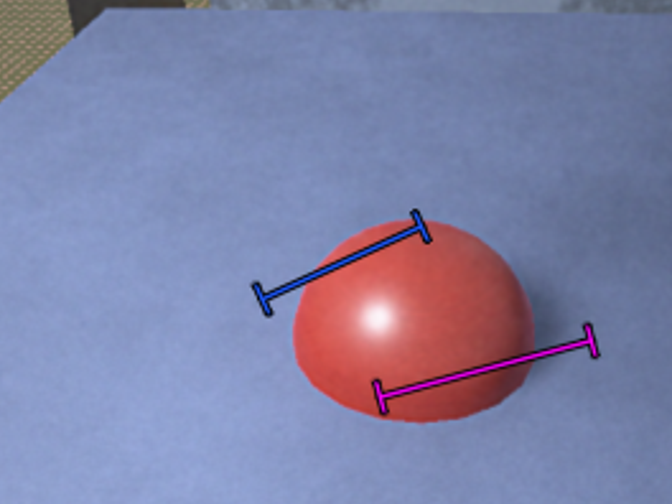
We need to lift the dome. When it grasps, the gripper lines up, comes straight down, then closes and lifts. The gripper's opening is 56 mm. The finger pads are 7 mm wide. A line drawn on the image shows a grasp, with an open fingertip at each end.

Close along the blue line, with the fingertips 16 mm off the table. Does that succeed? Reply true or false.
false
